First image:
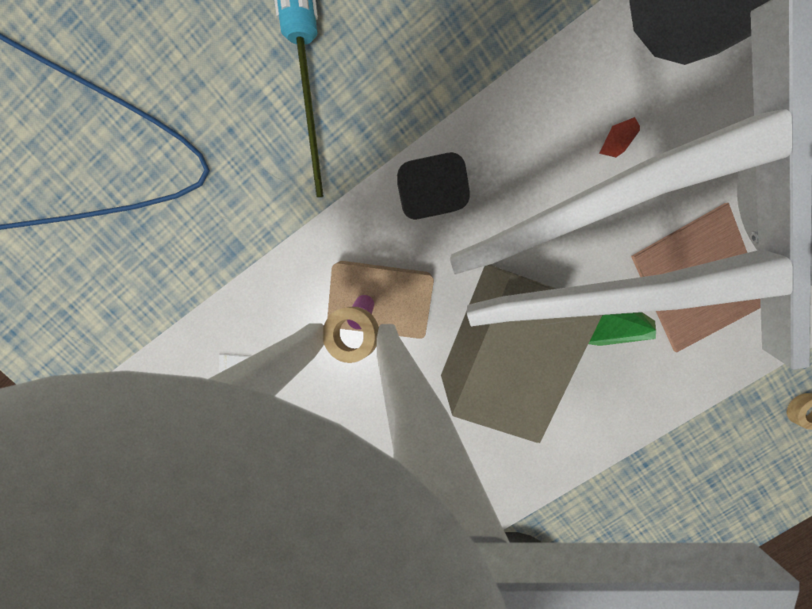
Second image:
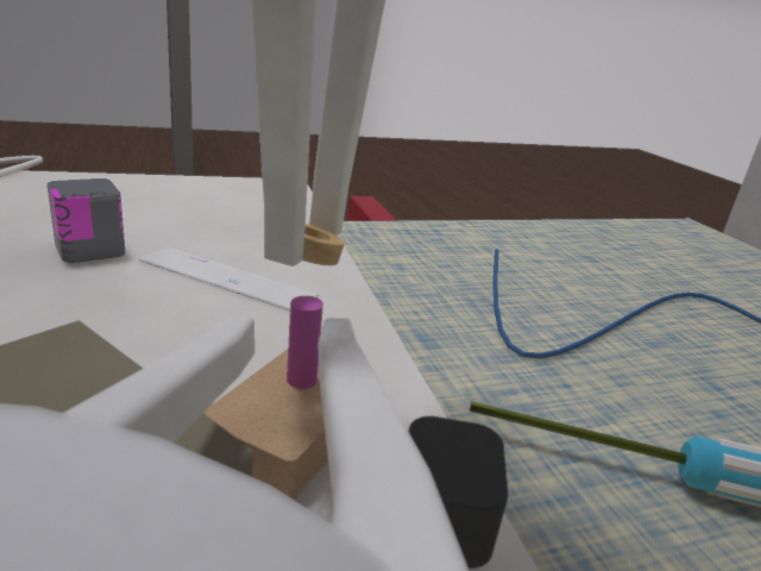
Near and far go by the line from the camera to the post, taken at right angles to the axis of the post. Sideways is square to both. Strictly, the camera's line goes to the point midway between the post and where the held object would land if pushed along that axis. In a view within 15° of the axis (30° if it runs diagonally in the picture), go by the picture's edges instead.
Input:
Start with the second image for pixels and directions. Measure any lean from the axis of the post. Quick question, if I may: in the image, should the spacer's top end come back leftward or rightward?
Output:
It should come back 13° leftward.
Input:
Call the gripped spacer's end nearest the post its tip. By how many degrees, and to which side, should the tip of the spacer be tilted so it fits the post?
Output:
13° to the right
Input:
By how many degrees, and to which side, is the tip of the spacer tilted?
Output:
13° to the left
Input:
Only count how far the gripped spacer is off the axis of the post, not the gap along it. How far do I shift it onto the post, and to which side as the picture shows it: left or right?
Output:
1.9 mm to the right
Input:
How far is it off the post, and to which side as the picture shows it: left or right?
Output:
1.9 mm to the left
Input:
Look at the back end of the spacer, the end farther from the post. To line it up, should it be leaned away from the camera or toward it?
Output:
Toward it
